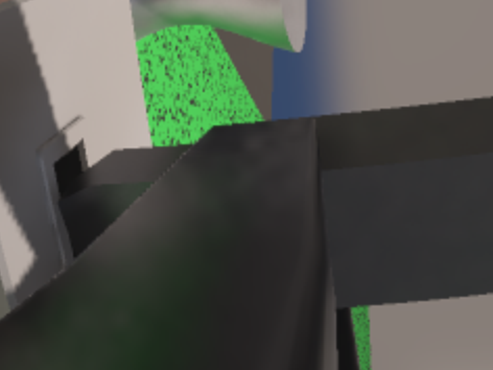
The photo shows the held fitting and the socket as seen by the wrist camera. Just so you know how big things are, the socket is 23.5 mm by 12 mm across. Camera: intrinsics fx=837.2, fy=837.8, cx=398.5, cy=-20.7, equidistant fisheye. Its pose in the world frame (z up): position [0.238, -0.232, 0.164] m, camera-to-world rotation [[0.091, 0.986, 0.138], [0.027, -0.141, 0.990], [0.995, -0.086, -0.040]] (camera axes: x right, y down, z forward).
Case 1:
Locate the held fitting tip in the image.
(76, 226)
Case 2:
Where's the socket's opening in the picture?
(82, 216)
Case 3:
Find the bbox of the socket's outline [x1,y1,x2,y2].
[56, 144, 106, 288]
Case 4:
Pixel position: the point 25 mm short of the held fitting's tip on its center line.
(210, 220)
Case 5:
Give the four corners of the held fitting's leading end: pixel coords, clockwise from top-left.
(71, 180), (94, 247), (82, 271), (57, 202)
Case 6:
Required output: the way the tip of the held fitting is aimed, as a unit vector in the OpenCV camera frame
[-0.99, 0.12, 0.05]
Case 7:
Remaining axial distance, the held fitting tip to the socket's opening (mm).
1 mm
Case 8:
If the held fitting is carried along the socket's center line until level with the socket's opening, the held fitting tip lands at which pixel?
(71, 226)
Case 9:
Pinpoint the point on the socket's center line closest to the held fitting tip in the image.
(87, 216)
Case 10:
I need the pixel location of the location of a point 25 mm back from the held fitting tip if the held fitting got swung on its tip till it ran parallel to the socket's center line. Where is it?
(211, 224)
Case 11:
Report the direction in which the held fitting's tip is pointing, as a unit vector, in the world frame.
[0.03, 0.00, -1.00]
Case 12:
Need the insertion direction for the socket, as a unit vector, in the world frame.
[0.00, 0.00, -1.00]
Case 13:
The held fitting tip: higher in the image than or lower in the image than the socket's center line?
Lower
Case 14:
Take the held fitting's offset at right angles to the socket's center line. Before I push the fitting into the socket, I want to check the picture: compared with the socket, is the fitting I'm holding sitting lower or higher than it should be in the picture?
lower
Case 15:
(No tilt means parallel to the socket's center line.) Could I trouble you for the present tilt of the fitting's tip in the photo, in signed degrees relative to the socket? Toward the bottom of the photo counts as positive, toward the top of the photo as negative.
+2°
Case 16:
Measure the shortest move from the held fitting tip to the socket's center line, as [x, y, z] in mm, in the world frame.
[0.3, 5.2, 0.0]
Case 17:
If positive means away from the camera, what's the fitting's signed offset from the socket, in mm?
-5 mm
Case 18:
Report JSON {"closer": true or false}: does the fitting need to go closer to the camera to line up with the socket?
{"closer": false}
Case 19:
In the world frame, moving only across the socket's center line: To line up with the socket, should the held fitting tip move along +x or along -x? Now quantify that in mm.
0 mm
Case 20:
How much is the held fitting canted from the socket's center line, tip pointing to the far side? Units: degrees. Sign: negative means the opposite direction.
1
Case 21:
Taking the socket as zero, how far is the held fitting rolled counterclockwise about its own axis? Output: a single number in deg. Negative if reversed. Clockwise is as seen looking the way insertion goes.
10
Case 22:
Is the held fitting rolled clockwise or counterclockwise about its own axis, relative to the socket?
Counterclockwise
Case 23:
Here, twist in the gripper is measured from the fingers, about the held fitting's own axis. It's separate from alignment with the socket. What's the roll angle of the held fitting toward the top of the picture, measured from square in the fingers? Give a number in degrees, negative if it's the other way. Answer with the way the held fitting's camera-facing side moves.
0
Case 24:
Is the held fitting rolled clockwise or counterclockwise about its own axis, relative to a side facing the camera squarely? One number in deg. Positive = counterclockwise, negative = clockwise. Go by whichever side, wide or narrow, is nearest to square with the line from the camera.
33
